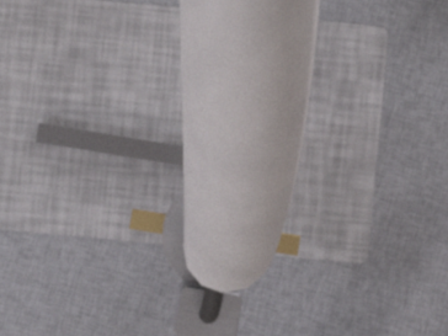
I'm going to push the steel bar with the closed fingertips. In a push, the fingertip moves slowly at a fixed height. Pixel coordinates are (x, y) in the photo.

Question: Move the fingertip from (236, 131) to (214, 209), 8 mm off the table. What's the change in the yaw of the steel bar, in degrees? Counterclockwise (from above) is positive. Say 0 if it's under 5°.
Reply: -27
